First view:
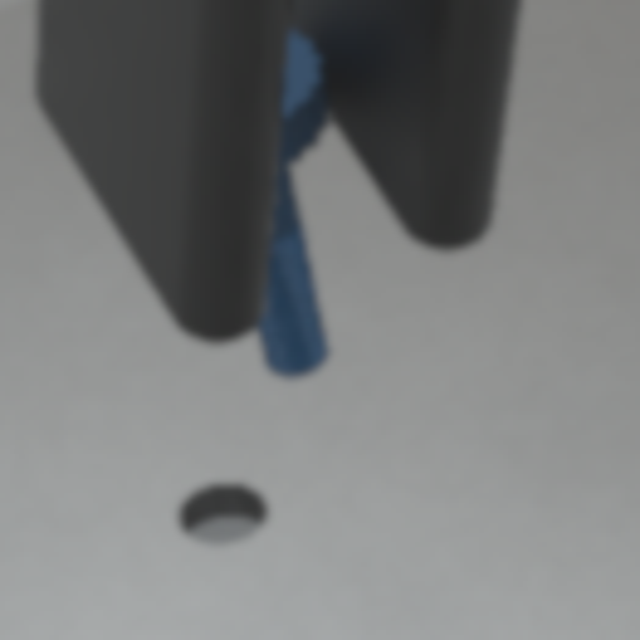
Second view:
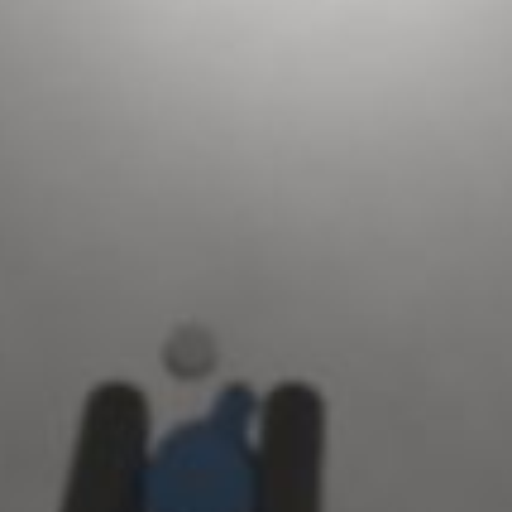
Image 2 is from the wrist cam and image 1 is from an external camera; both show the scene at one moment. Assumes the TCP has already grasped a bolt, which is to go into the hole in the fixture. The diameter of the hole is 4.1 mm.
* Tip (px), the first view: [296, 356]
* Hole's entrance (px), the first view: [222, 513]
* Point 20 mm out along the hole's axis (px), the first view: [183, 169]
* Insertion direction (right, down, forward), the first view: [0.06, 0.75, 0.66]
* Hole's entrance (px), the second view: [190, 351]
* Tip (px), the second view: [237, 402]
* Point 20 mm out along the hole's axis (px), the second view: [165, 446]
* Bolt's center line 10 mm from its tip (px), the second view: [215, 453]
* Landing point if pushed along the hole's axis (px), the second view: [243, 365]
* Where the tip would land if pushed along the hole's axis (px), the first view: [310, 493]
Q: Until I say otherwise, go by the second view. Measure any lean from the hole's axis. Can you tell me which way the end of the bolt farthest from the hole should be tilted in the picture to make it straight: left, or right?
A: Right
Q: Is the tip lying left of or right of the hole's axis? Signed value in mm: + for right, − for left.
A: +4
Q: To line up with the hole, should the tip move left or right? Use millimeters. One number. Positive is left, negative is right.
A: +4
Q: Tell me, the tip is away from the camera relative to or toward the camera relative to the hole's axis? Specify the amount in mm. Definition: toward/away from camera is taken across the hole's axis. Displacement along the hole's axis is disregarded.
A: 0 mm
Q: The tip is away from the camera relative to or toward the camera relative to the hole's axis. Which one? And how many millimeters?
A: 0 mm
